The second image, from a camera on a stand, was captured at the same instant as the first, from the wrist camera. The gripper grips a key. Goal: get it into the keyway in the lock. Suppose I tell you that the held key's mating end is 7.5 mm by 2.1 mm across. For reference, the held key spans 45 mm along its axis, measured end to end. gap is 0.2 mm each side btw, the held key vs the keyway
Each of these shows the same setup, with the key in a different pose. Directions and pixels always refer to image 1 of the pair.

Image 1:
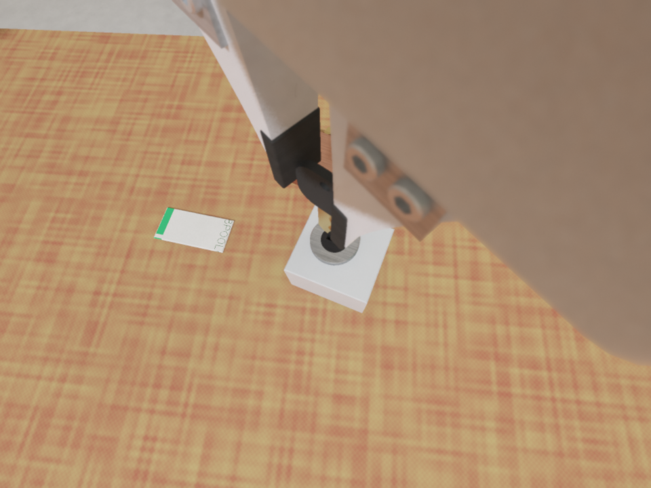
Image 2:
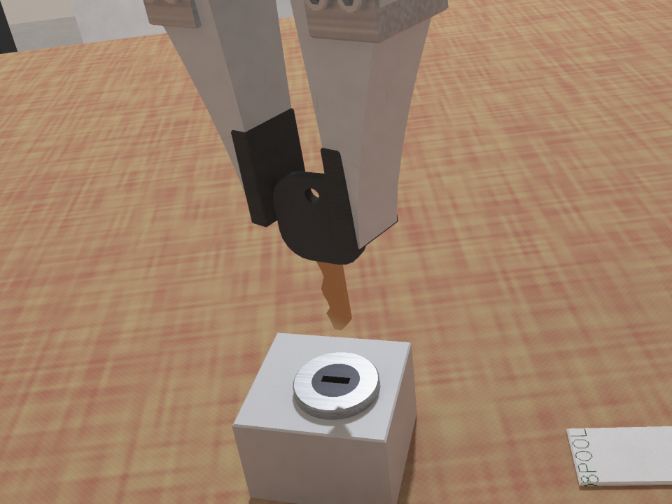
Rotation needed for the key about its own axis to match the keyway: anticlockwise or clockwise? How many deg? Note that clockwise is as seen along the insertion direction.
Anticlockwise, 14°
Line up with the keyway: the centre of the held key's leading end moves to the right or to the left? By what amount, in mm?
Right, 3.3 mm
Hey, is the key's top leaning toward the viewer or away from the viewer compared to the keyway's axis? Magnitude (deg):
Toward, 2°
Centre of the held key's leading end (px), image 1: [327, 229]
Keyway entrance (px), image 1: [334, 239]
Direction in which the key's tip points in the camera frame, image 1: [0.00, 0.32, 0.95]

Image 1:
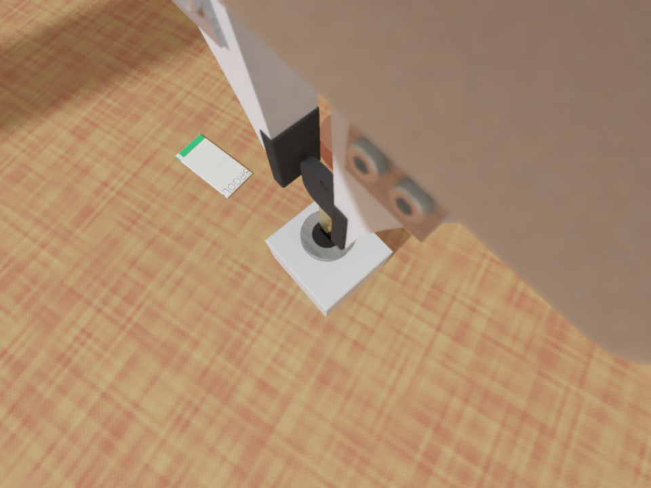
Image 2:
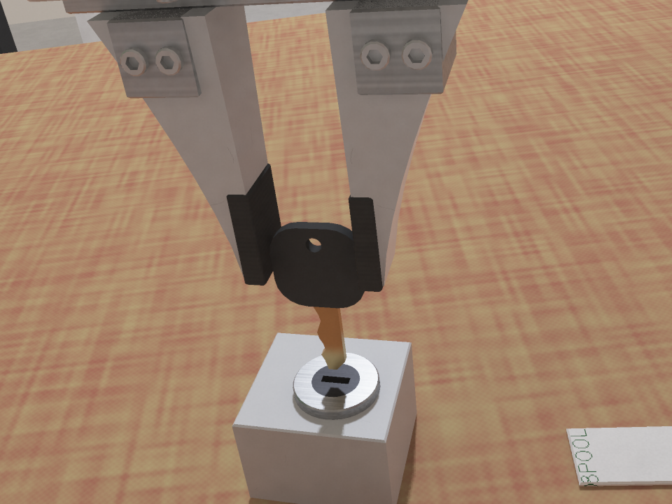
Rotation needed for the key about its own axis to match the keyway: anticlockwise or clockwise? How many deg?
0°
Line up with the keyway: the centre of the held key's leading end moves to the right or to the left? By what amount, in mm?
0.0 mm
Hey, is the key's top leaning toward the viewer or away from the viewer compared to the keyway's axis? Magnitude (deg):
0°
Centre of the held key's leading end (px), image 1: [327, 229]
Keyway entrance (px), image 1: [327, 233]
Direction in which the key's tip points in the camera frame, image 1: [0.00, 0.32, 0.95]

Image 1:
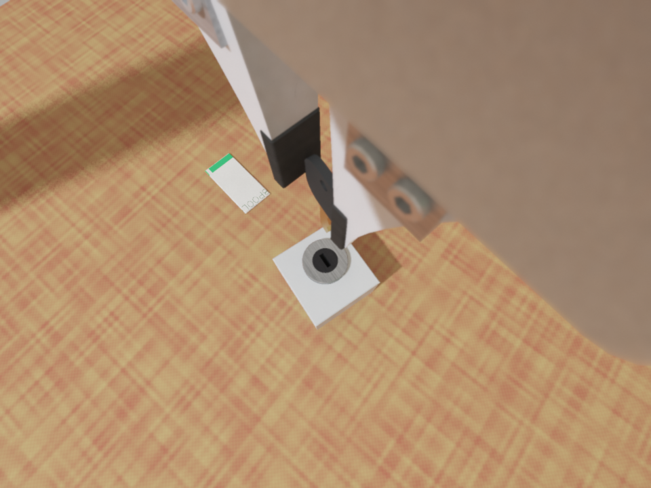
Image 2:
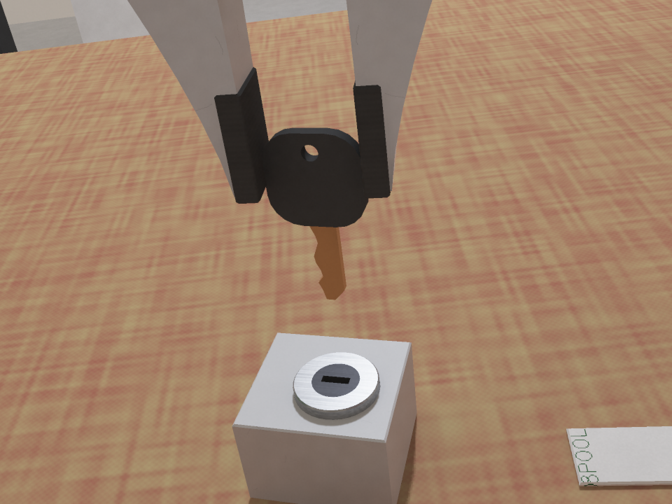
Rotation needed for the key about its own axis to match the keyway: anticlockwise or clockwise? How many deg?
Anticlockwise, 1°
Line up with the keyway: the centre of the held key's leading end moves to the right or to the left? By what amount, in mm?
Left, 0.8 mm
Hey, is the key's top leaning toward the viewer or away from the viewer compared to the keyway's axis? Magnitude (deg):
0°
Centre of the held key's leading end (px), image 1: [327, 229]
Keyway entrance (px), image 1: [325, 260]
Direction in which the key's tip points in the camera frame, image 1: [0.00, 0.32, 0.95]

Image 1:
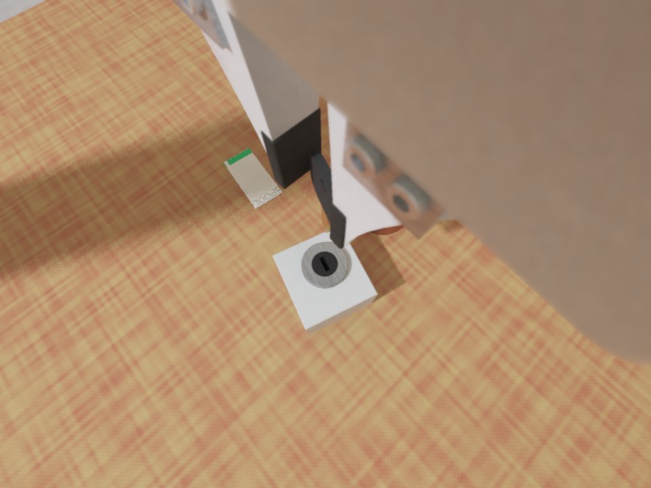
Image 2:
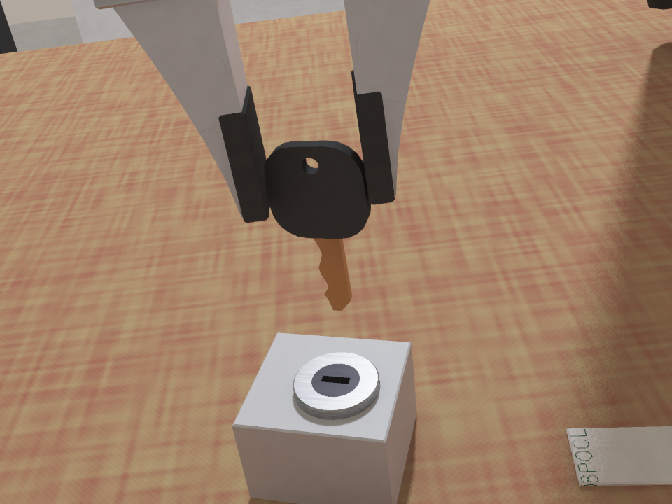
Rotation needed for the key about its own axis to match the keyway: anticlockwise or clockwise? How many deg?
Anticlockwise, 2°
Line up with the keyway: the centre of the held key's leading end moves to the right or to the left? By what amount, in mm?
Left, 1.8 mm
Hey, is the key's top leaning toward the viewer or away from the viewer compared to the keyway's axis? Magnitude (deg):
Toward, 2°
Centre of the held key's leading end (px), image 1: [327, 230]
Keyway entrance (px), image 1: [324, 263]
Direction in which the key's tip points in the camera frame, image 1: [0.00, 0.32, 0.95]

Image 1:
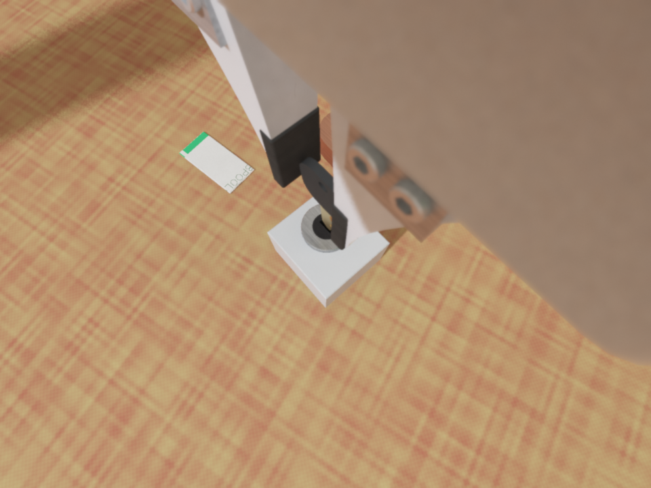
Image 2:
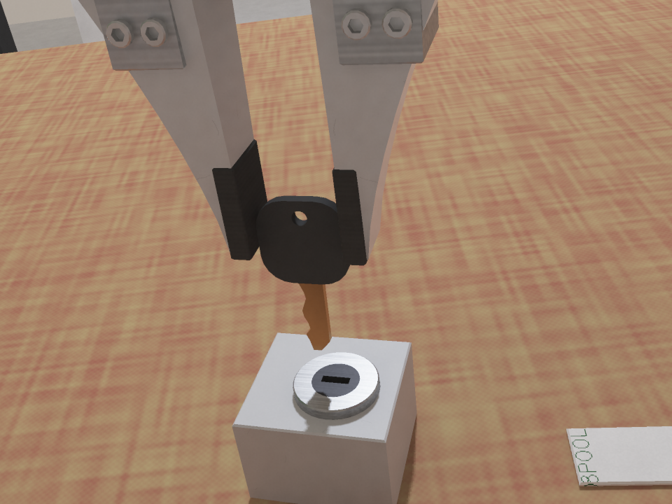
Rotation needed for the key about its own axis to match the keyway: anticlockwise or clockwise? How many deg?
0°
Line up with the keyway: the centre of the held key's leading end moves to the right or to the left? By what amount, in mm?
Left, 1.5 mm
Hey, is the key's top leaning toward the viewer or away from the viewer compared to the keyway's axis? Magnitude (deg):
Toward, 3°
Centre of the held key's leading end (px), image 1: [330, 227]
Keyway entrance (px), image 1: [326, 226]
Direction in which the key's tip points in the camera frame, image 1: [0.04, 0.28, 0.96]
